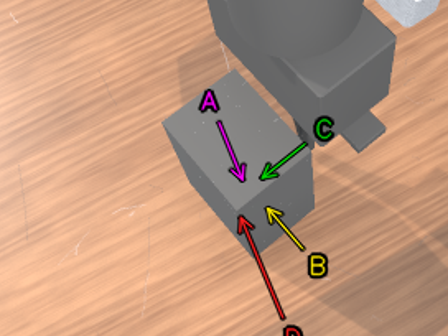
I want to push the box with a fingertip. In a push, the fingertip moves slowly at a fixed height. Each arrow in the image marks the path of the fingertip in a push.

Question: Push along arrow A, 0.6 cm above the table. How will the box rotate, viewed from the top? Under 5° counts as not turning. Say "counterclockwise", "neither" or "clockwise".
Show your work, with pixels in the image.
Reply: The push goes from (218, 122) to (242, 179).
In the image, it goes mostly down.
The center of mass is at (244, 168). Projected to the push's height, it's at (251, 192).
The push's line passes through the center of mass.
Pushing down, through the center of mass, slides it with almost no turn.
Answer: neither
